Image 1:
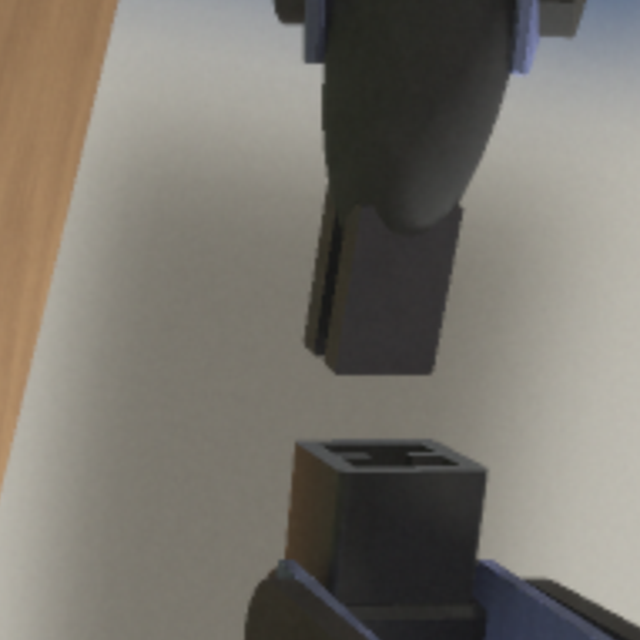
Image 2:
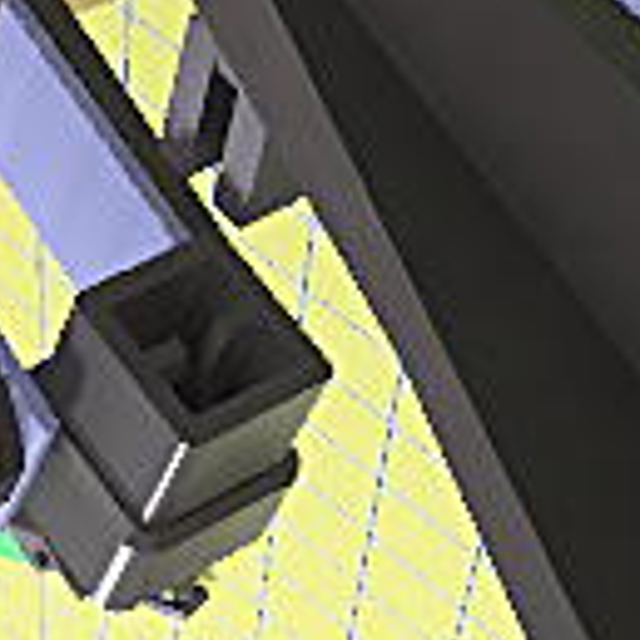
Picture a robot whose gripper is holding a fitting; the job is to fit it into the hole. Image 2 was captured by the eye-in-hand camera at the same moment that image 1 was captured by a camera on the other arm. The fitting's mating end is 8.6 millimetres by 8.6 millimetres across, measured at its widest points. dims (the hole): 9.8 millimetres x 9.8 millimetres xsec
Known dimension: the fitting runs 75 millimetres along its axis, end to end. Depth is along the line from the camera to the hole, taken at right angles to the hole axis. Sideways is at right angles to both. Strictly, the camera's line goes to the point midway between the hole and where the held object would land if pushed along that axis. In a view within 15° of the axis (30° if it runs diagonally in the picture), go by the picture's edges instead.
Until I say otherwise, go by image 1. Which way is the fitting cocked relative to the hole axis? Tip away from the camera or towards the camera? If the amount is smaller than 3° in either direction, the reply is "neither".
away
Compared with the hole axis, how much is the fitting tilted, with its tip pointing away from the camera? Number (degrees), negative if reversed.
7
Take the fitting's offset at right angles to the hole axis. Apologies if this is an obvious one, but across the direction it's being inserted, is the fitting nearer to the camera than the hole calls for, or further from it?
nearer
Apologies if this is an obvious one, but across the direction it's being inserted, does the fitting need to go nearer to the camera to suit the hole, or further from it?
further
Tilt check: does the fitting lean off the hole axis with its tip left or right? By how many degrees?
4° left
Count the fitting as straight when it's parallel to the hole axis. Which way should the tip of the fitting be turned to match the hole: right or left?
Right
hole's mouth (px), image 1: (388, 454)
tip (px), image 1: (366, 361)
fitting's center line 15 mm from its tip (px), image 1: (395, 187)
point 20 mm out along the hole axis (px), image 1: (412, 234)
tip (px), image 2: (244, 169)
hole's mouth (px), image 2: (203, 334)
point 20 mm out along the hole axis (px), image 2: (282, 179)
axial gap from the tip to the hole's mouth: 9.7 mm
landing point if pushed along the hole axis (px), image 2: (208, 242)
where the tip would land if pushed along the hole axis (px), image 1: (355, 470)
